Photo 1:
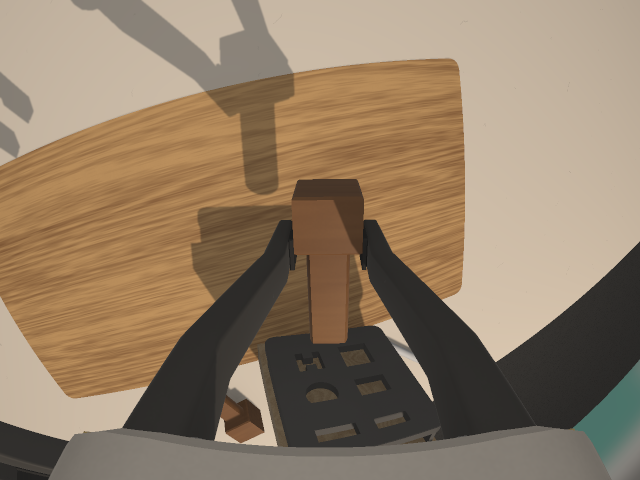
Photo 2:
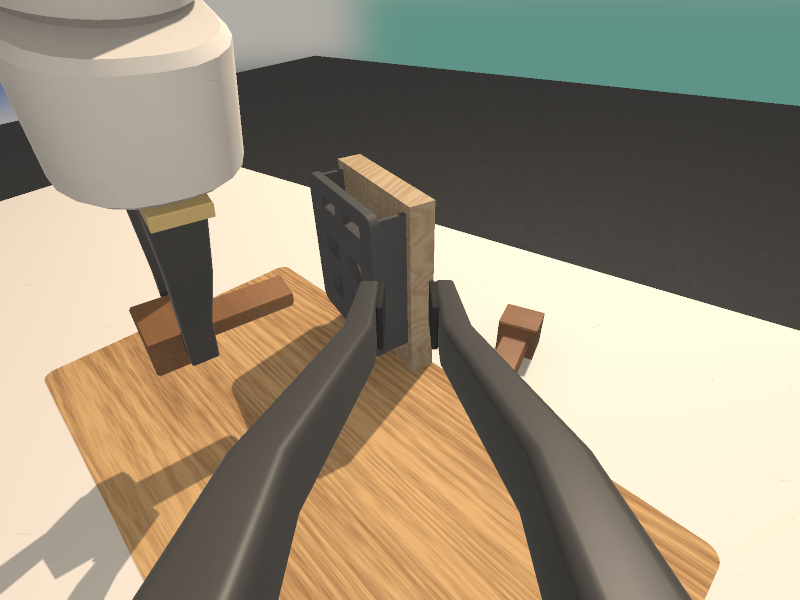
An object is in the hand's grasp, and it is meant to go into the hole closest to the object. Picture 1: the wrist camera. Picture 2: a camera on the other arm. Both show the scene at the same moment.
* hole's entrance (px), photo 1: [322, 393]
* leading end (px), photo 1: [328, 337]
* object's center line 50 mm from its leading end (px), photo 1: [328, 250]
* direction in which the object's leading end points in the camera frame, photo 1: [0.01, 0.91, 0.41]
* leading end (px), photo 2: [286, 289]
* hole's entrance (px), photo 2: [354, 267]
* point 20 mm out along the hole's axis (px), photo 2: [324, 277]
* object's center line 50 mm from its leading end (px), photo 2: [200, 322]
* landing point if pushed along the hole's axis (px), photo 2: [354, 267]
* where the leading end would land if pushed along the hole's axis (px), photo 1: [322, 393]

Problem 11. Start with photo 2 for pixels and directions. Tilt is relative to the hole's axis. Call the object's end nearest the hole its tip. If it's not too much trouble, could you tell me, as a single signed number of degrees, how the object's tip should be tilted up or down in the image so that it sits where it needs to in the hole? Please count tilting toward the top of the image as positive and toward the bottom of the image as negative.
-2.2°

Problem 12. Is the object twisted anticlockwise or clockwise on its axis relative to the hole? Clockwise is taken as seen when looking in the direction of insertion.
clockwise

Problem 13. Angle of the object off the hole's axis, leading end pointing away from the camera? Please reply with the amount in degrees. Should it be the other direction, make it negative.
5.2

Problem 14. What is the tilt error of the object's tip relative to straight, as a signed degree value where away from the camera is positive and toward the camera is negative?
+5.2°

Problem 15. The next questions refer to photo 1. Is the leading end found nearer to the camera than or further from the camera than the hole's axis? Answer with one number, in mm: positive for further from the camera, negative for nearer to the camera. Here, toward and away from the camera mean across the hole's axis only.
0.0

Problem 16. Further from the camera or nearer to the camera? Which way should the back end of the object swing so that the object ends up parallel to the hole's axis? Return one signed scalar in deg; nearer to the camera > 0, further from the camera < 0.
-3.0
